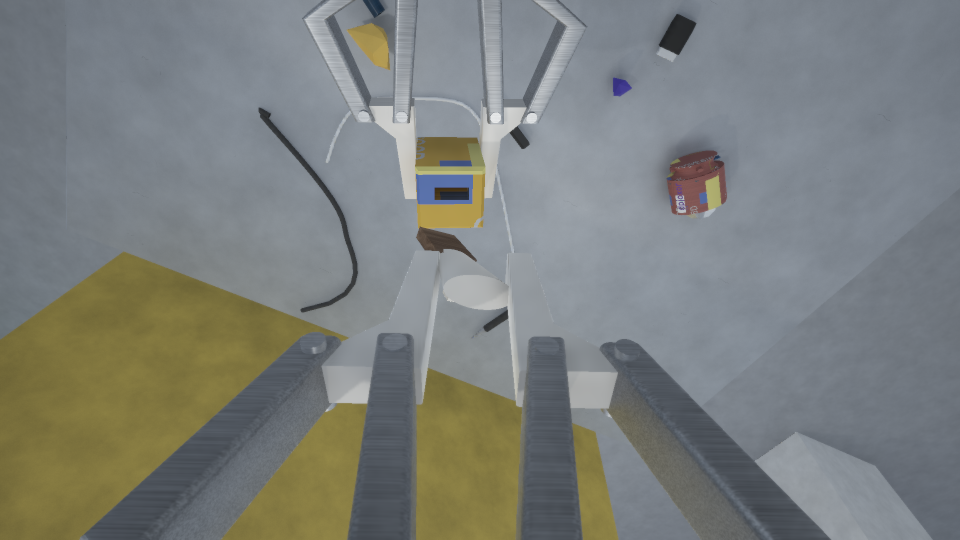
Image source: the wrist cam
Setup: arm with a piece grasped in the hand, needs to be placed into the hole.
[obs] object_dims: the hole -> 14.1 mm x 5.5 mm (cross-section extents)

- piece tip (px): (435, 235)
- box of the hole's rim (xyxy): [434, 187, 469, 200]
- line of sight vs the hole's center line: 24 degrees
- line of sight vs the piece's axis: 25 degrees
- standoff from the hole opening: 42 mm
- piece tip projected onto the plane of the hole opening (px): (434, 185)
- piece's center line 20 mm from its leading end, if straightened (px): (435, 269)

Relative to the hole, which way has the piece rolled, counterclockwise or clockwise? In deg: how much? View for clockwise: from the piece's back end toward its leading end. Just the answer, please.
21 degrees clockwise

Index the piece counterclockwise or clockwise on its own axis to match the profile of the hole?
counterclockwise

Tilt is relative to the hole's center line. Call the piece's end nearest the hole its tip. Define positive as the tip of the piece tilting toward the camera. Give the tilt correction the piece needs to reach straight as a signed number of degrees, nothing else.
8

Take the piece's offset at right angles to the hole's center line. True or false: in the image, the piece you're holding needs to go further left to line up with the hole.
False

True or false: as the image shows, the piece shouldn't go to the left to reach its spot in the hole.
True

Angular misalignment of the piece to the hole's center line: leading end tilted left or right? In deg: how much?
15 degrees left

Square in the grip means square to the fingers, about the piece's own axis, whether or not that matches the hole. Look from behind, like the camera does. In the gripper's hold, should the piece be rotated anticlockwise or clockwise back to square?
It should be rotated anticlockwise by 19 degrees.

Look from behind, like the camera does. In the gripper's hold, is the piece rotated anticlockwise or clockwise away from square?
It's rotated clockwise by 19 degrees.

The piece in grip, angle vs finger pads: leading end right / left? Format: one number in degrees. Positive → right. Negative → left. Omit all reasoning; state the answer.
-20

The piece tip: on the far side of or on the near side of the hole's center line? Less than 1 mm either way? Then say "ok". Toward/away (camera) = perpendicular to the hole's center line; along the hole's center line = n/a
near side

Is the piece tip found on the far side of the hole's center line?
no
